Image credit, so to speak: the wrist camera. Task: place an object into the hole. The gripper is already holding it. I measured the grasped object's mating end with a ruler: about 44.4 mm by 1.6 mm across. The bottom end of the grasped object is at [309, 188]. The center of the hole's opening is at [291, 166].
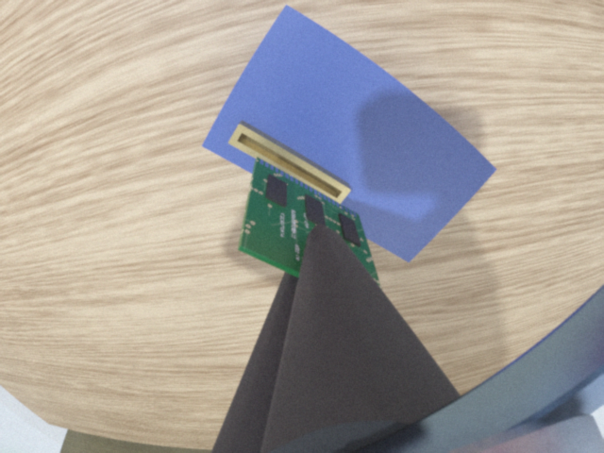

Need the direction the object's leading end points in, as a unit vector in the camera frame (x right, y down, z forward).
[-0.04, -0.58, 0.82]
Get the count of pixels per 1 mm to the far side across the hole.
2.3
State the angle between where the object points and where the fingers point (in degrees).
2
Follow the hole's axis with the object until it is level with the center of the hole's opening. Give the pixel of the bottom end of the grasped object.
[308, 173]
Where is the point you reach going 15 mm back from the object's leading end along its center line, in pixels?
[312, 210]
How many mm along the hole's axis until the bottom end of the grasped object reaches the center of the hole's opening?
12.8 mm
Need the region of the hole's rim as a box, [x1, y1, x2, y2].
[236, 132, 342, 198]
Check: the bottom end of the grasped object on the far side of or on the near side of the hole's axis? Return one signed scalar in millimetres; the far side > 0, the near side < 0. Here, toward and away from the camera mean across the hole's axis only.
3.0
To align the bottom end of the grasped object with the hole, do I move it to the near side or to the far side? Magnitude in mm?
3.0 mm to the near side
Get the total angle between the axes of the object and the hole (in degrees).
2
